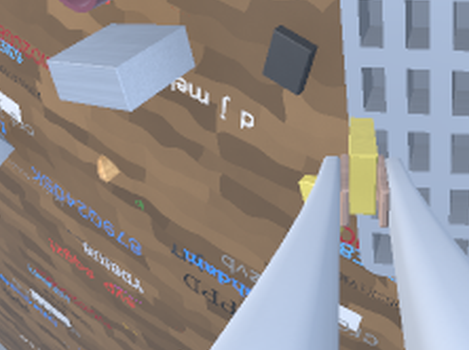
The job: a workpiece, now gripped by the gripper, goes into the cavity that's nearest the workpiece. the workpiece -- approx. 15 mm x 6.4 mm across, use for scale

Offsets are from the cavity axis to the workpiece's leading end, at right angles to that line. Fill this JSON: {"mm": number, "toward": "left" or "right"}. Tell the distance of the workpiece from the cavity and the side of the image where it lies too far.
{"mm": 1, "toward": "right"}

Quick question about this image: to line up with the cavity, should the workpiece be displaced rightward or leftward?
It should be displaced leftward.

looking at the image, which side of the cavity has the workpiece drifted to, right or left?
right

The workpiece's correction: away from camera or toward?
Toward the camera.

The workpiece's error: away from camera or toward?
Away from the camera.

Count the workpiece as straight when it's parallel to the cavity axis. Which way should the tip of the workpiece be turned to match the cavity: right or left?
Right

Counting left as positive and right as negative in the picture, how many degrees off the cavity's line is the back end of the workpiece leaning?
-7°

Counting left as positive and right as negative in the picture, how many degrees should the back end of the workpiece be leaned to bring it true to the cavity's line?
7°

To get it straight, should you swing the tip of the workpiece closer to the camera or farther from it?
closer

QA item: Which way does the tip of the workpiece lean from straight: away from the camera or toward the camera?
The tip leans 19° away from the camera.

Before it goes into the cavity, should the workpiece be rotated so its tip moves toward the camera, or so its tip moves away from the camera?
It should be rotated so its tip moves toward the camera.
